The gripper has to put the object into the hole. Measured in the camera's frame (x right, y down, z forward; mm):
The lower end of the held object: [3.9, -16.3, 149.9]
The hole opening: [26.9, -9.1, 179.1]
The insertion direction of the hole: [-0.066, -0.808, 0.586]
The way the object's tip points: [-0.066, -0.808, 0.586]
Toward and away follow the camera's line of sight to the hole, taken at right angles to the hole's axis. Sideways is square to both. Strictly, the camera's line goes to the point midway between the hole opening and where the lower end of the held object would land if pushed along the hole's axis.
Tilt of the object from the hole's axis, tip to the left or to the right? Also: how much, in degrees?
0°
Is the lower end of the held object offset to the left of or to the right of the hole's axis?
left
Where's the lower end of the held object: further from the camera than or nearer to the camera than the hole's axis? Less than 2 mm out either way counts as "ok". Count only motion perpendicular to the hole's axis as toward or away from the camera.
nearer
